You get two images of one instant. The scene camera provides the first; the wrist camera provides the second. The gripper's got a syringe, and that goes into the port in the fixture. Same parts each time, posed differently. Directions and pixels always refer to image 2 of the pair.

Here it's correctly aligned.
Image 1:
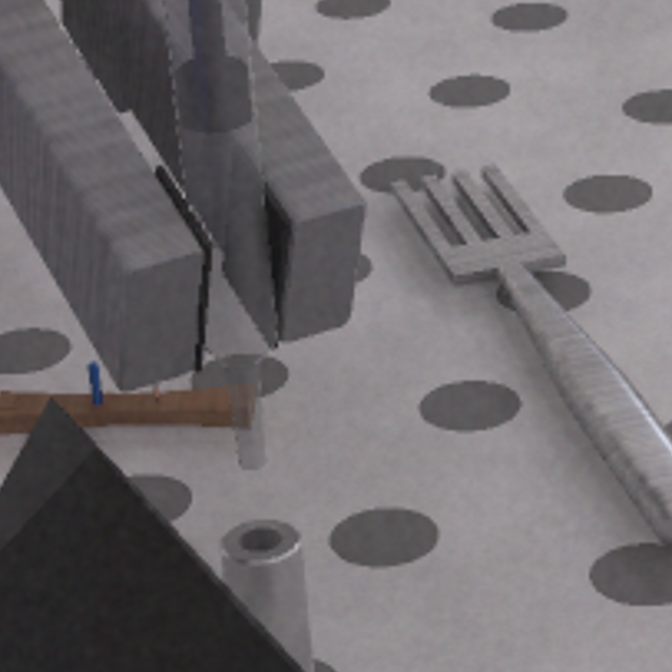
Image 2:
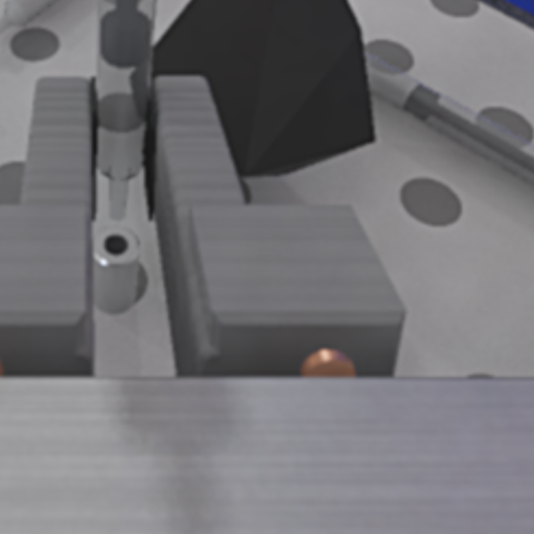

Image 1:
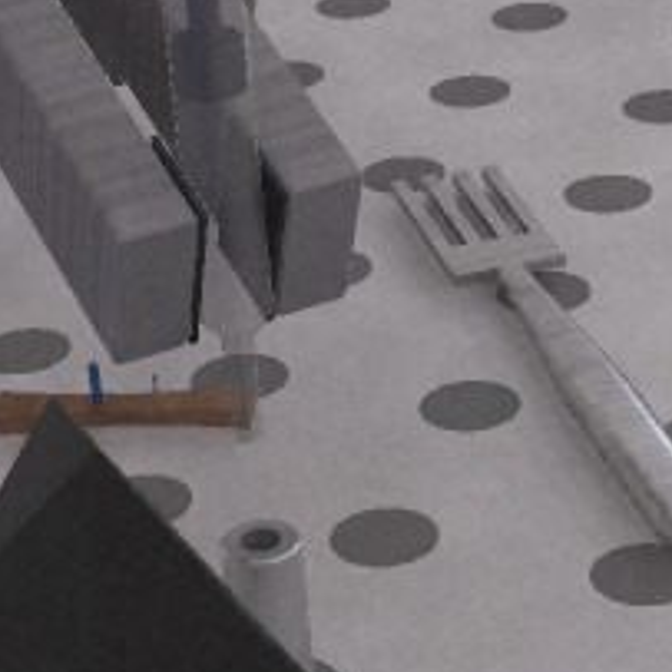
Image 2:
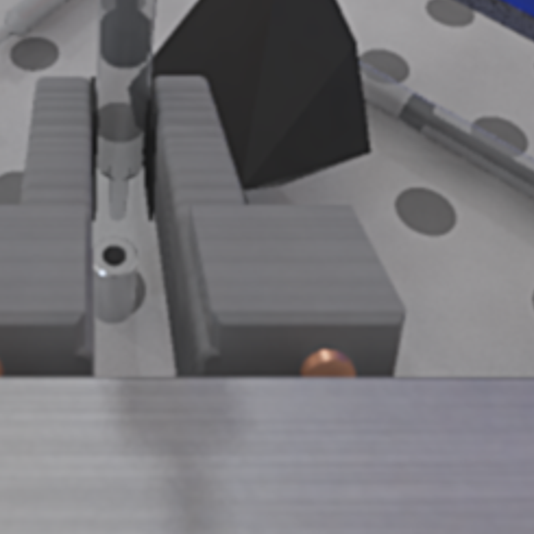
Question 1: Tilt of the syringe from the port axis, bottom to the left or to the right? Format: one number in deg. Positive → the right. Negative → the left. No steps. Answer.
0

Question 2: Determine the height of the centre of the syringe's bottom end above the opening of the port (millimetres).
15 mm

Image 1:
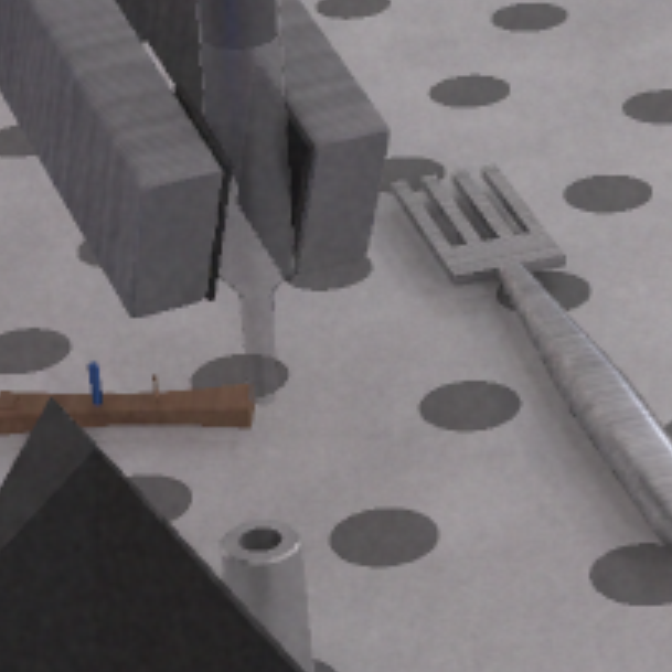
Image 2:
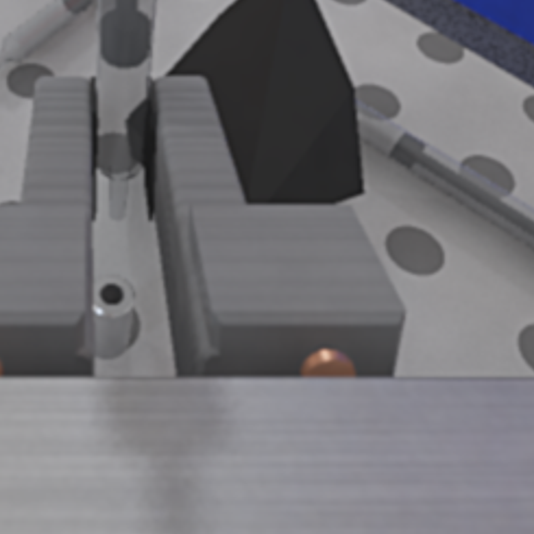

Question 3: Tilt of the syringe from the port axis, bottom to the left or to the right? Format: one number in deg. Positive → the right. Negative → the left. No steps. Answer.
+2

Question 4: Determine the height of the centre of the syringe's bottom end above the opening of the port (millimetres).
23 mm
